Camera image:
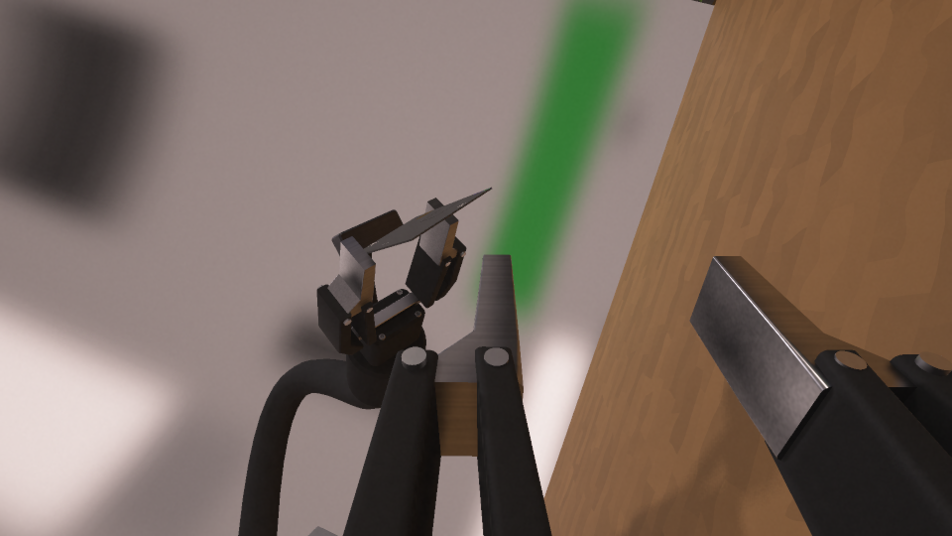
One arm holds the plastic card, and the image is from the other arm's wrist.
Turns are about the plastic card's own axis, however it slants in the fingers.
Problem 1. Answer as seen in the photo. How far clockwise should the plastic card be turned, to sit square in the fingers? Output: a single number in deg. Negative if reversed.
+5
